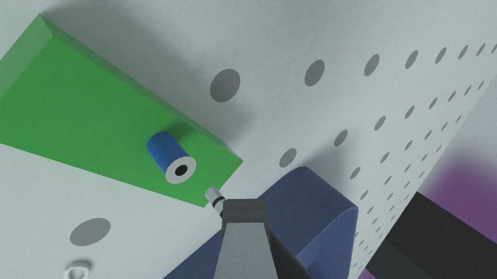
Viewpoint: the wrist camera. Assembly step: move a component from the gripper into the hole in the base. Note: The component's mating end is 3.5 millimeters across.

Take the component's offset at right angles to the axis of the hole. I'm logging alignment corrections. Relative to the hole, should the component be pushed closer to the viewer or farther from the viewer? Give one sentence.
It should be pushed farther from the viewer.
